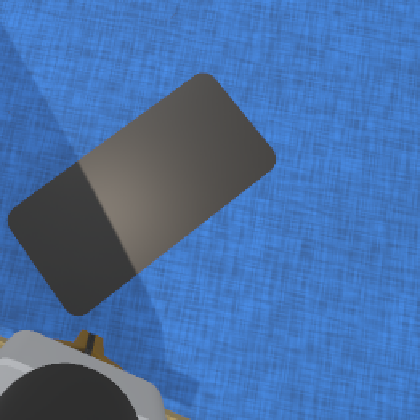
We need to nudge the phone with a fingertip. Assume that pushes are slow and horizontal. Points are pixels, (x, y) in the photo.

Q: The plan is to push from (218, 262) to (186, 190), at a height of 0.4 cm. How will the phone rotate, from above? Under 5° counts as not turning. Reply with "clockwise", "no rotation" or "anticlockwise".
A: anticlockwise
